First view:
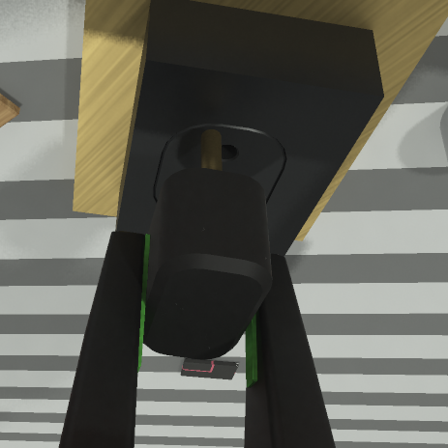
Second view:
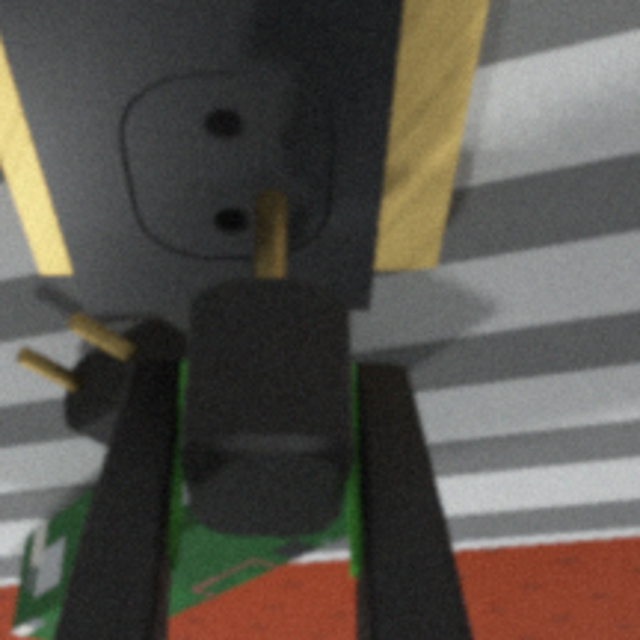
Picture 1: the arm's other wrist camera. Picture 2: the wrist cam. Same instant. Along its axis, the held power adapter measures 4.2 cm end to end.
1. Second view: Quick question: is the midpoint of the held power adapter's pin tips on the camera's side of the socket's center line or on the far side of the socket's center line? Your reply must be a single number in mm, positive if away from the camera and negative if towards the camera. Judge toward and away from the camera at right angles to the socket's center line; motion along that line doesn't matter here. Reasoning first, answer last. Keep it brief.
The second view: tip at (270, 236), socket at (228, 176)
The first view: tip at (200, 166), socket at (216, 179)
Let g be the gap along the axis, d the offset away from the second view's camera, and s the offset to the right in the second view
s ≈ 6.5 mm
In the second view it looks 8.4 mm out along the axis: 0.71 g + 0.7 d - 0.02 s = 8.4
In the first view it looks -2.9 mm out along the axis: 0.77 g - 0.61 d - 0.19 s = -2.9
Solving: g = 4.2 mm, d = 8.0 mm
Final answer: 8.0
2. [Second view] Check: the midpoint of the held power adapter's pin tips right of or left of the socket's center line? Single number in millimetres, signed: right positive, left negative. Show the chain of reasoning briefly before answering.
Tip at (270, 236), socket at (228, 176)
Gap along the axis ≈ 4.2 mm
Pushed straight in, it lands at (270, 215)
Its miss has a component of 44.0 px right
Scale that way ≈ 6.81 px/mm
Offset = 44.0 / 6.81 = 6.5 mm
Final answer: 6.5
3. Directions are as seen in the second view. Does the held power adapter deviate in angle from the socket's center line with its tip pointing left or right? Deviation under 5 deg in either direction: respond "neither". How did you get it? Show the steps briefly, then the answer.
Tip at (270, 236)
30 mm back along its center line: (266, 419)
If it were straight, that would be at (265, 409)
The difference has a component of 2.1 px right
At about 7.45 px/mm, that's 2.1 / 7.45 = 0.3 mm
Its tail end leans asin(0.3 / 30) = 1° that way, so its tip points left
Final answer: neither
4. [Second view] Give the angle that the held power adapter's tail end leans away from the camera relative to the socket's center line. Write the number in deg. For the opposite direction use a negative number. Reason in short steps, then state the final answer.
Tip at (270, 236)
30 mm back along its center line: (266, 419)
If it were straight, that would be at (265, 409)
The difference has a component of 11.4 px away from the camera
At about 3.79 px/mm, that's 11.4 / 3.79 = 3.0 mm
Its tail end leans asin(3.0 / 30) = 6° that way, so its tip points towards the camera
Final answer: 6
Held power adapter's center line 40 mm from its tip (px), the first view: (200, 311)
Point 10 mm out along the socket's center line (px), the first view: (216, 211)
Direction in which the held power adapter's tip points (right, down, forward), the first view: [0.05, -0.82, 0.58]
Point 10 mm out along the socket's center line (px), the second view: (225, 229)
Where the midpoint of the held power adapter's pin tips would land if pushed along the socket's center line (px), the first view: (200, 152)
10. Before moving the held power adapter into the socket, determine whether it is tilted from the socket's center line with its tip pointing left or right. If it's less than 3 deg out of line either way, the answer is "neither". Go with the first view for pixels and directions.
neither
